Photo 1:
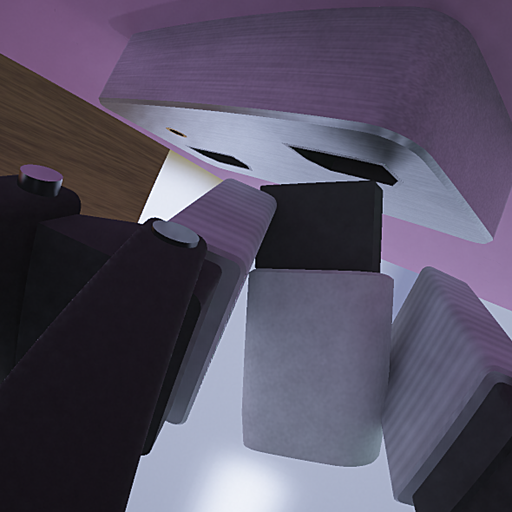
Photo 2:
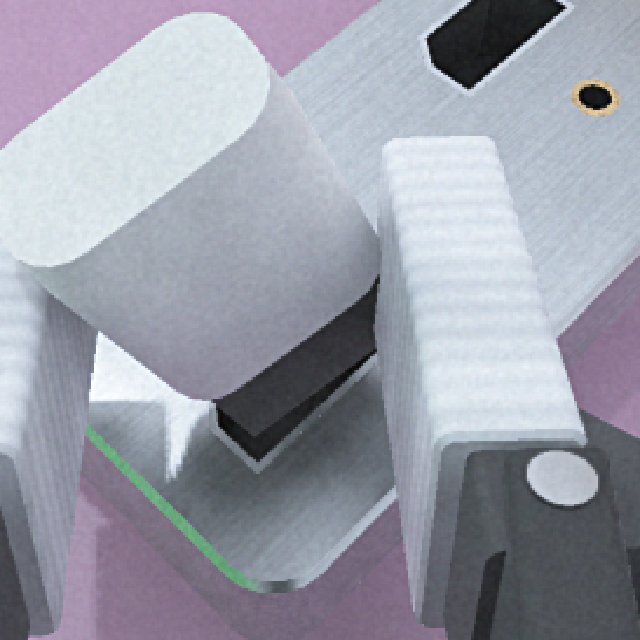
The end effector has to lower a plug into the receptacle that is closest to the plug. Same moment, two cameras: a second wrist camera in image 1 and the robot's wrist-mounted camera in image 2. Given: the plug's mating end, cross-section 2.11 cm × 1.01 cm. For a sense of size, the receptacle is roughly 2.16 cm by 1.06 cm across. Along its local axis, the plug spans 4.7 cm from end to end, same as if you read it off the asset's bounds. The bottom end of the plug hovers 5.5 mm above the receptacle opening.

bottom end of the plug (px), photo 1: (324, 189)
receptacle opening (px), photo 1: (346, 166)
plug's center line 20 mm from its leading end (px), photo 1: (319, 299)
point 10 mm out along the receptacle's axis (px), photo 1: (325, 216)
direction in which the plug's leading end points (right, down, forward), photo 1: [0.05, -1.00, 0.07]
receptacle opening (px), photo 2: (291, 372)
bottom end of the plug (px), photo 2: (309, 347)
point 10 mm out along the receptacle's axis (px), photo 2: (292, 329)
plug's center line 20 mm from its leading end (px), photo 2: (246, 276)
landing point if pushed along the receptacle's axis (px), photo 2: (308, 370)
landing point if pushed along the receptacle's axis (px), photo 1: (336, 162)
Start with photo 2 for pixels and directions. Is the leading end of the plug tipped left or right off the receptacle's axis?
right
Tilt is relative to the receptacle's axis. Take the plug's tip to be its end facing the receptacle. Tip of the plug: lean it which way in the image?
Left
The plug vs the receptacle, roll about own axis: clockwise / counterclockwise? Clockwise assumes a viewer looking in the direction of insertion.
clockwise
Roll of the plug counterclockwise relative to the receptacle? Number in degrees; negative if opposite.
-15
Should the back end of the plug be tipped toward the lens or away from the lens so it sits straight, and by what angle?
Away from the lens, 8°
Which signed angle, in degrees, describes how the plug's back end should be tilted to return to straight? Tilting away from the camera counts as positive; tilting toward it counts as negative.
+8°
